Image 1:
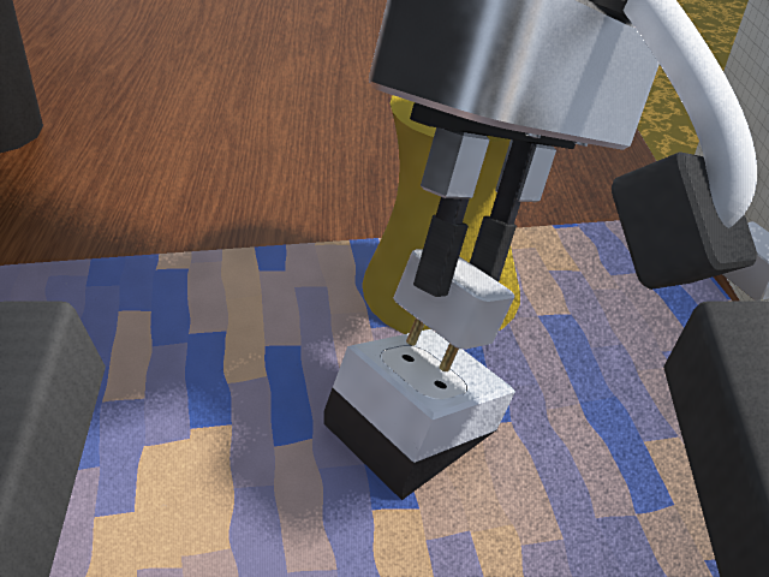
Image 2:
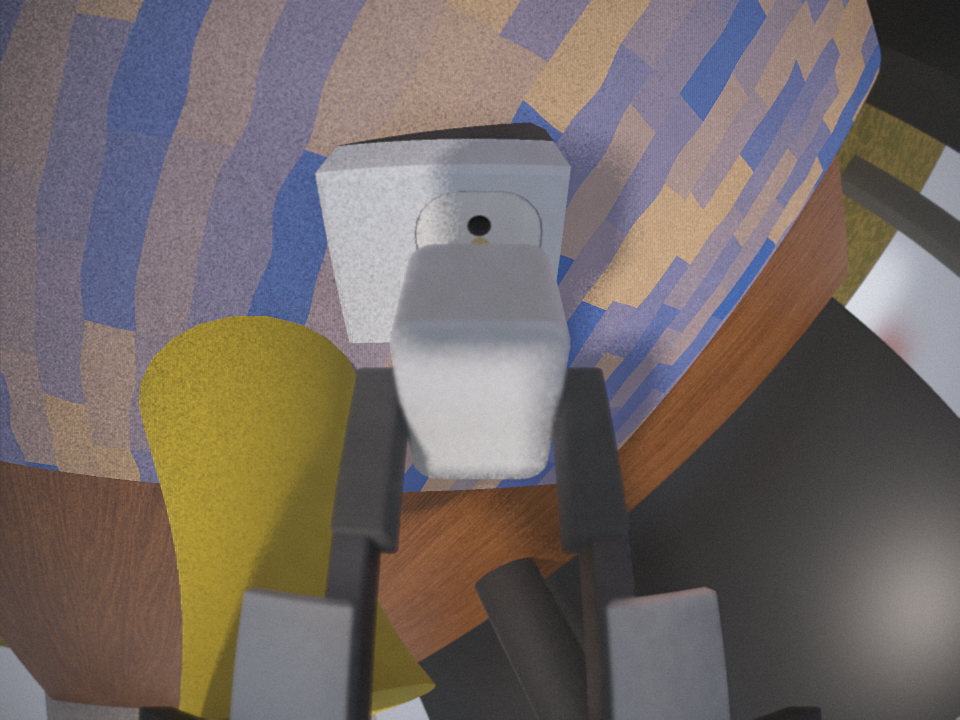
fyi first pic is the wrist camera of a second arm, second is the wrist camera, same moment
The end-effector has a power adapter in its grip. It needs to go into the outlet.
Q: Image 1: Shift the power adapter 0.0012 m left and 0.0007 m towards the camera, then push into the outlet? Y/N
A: No. That move goes the wrong way. Swing the power adapter's back end 2 deg towards the camera, pivoting on its tip. Move the power adapter 0.0012 m right and 0.0007 m towards the camera. Then push it straight in.

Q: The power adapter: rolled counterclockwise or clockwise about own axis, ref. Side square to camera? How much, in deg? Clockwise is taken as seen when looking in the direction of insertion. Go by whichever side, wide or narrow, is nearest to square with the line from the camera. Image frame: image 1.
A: clockwise, 31 deg
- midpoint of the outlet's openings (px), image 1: [424, 371]
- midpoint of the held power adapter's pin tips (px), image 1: [426, 356]
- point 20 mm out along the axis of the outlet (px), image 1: [441, 330]
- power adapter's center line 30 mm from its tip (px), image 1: [454, 292]
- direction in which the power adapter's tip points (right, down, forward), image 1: [-0.34, 0.86, 0.37]
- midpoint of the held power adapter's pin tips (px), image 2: [480, 281]
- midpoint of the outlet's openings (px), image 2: [478, 261]
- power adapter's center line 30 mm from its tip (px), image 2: [480, 378]
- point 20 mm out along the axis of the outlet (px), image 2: [482, 313]
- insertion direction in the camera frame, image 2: [-0.04, -0.69, 0.72]
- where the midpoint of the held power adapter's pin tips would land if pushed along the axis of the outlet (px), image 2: [478, 267]
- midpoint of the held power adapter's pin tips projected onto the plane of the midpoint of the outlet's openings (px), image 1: [421, 369]
